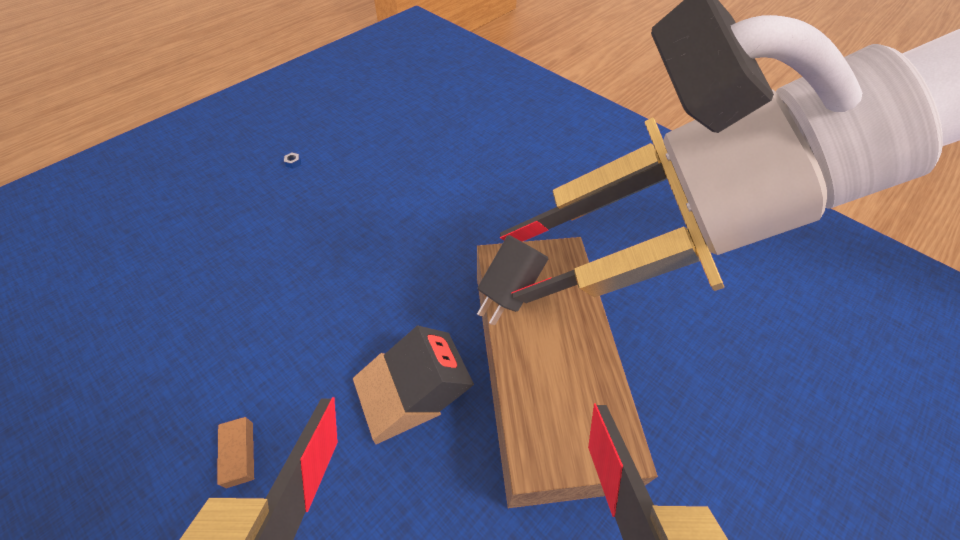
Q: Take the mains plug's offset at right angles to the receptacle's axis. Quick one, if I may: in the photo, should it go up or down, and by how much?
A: Up, 3.0 mm

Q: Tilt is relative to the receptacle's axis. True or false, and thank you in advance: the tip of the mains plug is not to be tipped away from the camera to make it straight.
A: False

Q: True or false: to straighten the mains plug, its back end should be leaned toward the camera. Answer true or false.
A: true

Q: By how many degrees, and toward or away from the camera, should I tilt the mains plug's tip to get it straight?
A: 10 degrees, away from the camera.

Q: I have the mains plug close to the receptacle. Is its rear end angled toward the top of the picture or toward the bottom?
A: Top

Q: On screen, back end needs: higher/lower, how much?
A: Lower, 20°
